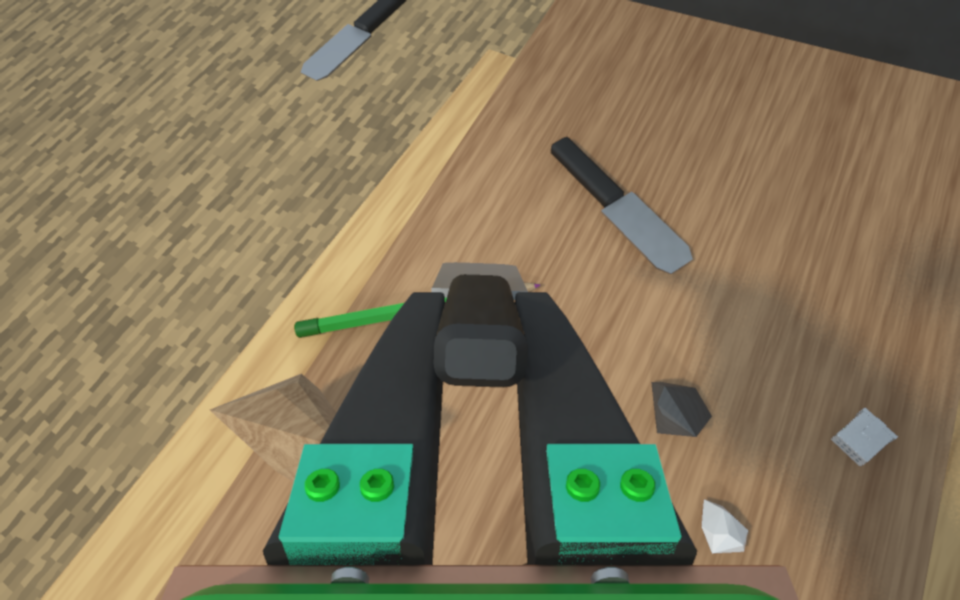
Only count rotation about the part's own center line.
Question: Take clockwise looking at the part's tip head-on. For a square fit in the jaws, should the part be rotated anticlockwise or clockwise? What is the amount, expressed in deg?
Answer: clockwise, 2°

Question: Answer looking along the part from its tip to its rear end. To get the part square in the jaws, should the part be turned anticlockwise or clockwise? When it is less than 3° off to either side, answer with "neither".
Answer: neither

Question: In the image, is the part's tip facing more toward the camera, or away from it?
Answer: away

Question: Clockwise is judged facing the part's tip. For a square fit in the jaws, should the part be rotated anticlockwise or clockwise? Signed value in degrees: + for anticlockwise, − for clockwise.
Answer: -2
